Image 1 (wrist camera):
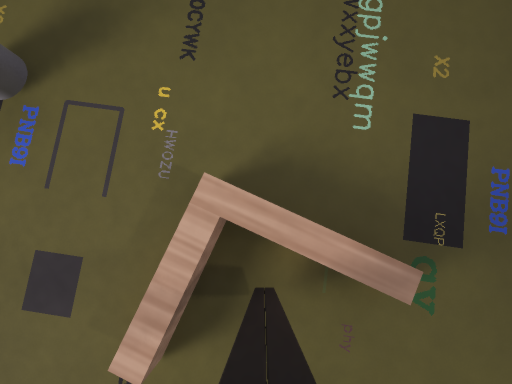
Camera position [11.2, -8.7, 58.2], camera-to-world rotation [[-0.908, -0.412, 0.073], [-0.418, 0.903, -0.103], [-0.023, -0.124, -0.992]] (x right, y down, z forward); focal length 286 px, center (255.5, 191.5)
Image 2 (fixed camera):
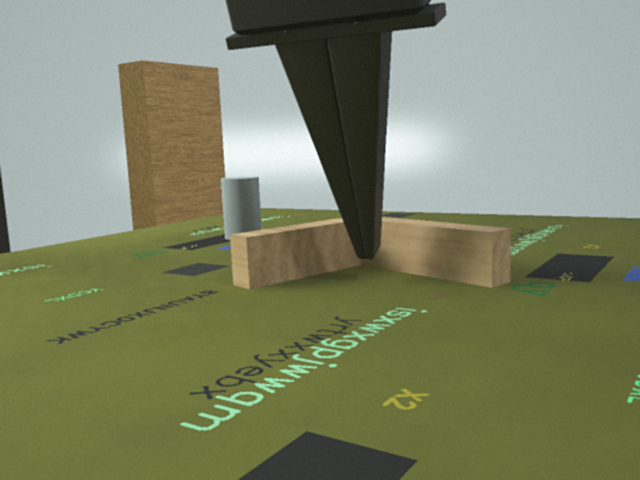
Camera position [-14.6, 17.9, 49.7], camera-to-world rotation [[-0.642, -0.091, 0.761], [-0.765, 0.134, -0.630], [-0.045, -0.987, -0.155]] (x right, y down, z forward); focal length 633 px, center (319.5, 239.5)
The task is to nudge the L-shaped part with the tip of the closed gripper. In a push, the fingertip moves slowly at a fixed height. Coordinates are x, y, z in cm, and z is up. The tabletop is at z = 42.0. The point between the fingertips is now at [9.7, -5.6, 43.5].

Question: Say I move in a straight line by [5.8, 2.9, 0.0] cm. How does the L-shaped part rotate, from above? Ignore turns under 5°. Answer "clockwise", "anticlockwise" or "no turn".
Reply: clockwise
